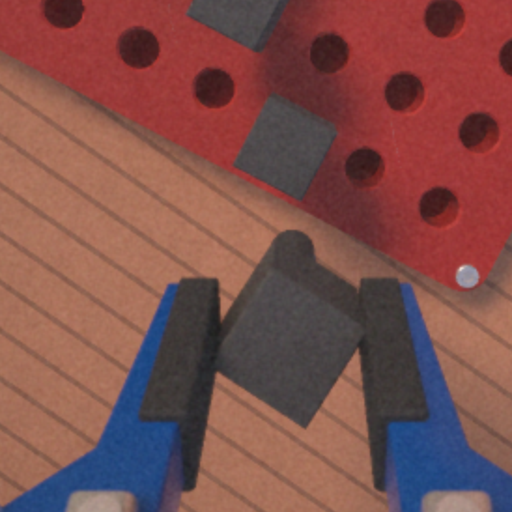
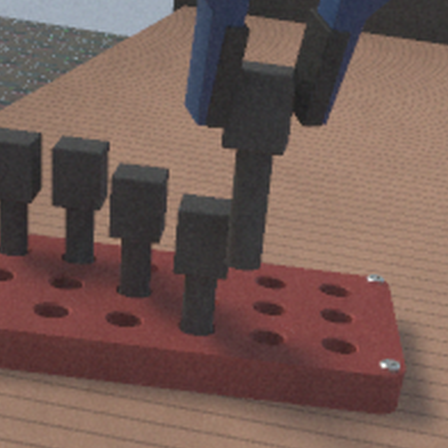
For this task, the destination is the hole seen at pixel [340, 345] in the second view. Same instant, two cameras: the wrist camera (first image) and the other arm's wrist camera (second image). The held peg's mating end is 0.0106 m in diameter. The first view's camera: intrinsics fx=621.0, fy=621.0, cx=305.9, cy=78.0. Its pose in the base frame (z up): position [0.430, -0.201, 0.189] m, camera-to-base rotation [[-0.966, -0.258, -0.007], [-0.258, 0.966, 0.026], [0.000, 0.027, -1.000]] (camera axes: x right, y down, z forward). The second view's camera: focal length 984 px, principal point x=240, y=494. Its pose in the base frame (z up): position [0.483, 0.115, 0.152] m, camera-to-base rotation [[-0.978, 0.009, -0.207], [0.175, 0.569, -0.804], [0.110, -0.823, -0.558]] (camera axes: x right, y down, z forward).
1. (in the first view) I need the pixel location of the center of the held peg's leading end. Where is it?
x=292, y=252

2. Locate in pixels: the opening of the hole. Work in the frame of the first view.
x=439, y=208

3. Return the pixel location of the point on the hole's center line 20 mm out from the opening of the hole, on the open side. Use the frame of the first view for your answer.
x=457, y=227

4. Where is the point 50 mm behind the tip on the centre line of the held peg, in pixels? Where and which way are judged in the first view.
x=289, y=337

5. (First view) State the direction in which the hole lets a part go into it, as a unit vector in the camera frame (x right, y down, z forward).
[0.00, -0.03, 1.00]

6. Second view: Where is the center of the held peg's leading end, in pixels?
x=243, y=264

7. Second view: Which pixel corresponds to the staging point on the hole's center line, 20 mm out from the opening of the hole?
x=350, y=288

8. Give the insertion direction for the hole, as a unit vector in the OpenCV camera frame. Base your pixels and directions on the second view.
[-0.11, 0.82, 0.56]

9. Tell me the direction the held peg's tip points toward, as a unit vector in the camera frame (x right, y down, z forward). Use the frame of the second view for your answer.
[-0.10, 0.85, 0.52]

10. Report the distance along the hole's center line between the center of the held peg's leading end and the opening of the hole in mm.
32 mm

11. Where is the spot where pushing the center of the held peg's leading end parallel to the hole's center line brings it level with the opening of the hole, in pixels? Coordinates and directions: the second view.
x=231, y=361

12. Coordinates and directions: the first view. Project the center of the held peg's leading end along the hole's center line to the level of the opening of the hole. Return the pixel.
x=294, y=217

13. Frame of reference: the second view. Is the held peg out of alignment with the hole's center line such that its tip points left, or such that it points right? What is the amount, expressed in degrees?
right, 1 deg

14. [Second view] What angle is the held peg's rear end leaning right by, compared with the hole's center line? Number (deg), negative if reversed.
-1

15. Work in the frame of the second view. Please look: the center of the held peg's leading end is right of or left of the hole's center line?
left

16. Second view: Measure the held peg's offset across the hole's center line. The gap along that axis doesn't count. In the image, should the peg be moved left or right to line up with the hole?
Right

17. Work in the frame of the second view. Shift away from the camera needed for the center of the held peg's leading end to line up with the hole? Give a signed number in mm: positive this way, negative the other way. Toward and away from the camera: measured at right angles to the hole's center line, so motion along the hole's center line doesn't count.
+24

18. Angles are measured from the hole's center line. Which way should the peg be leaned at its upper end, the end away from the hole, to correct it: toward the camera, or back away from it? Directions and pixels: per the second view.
Toward the camera

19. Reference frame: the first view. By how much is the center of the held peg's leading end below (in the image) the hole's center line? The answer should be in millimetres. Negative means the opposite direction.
+3
